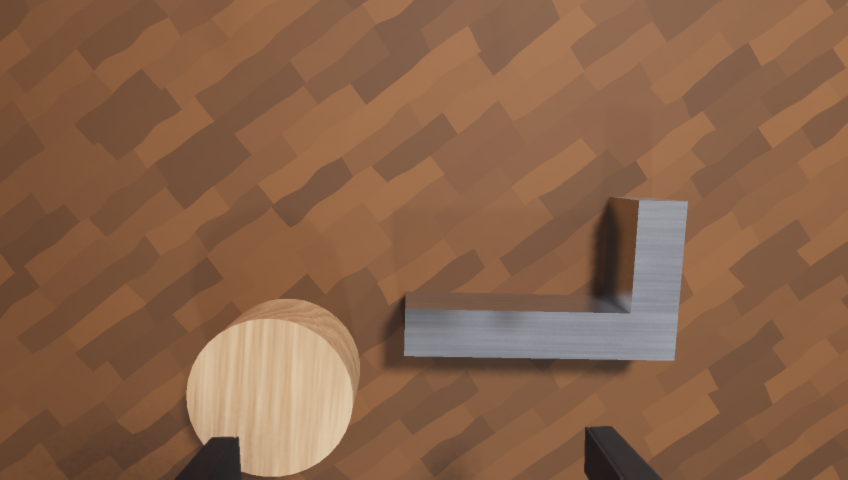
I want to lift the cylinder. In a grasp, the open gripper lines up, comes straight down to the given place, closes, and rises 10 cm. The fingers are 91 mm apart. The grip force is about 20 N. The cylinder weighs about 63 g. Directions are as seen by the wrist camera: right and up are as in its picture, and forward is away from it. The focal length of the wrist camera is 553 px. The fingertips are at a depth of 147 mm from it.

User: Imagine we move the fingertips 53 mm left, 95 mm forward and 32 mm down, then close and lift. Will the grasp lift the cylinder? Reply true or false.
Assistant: false

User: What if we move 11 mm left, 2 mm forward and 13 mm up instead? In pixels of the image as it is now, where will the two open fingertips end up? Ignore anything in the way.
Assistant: (202, 406) and (541, 397)

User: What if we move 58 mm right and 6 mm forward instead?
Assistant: (458, 451) and (786, 441)

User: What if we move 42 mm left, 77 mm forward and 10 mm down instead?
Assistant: (199, 409) and (425, 403)

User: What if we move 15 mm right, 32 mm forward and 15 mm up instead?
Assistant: (319, 371) and (600, 364)
